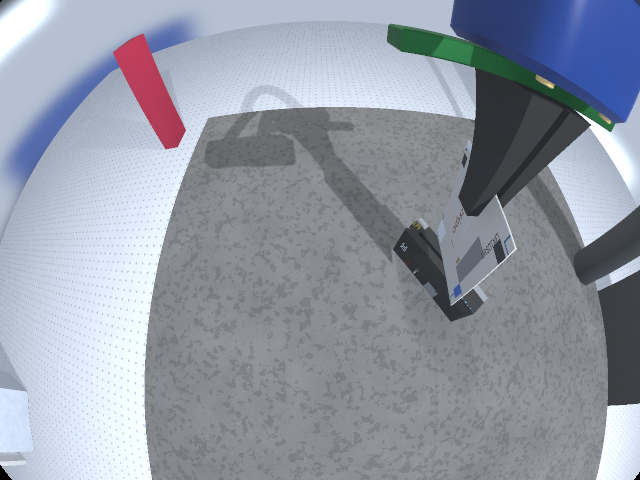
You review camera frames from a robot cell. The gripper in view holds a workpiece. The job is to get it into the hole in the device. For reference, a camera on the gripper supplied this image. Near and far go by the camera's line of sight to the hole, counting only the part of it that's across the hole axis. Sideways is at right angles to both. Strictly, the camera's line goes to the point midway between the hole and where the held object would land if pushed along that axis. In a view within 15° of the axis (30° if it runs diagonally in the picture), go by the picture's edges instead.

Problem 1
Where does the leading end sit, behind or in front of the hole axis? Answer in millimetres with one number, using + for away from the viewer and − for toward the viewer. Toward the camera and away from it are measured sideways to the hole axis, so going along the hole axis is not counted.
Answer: -10
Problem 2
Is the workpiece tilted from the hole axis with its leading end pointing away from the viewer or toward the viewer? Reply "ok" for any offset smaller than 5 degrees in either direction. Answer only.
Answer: Away
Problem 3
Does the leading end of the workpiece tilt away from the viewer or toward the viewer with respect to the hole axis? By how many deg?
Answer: 8 degrees away
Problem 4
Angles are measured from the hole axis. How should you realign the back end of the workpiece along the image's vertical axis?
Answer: Tilt it down
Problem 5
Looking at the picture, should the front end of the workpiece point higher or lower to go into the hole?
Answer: higher
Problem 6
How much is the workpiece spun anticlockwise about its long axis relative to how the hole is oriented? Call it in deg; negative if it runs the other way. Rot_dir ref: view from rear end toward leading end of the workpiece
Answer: -34
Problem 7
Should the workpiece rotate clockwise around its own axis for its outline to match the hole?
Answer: No
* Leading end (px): [444, 267]
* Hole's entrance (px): [443, 260]
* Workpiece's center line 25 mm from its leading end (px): [454, 251]
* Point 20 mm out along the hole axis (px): [455, 249]
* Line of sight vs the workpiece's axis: 26 degrees
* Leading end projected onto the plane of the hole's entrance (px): [437, 272]
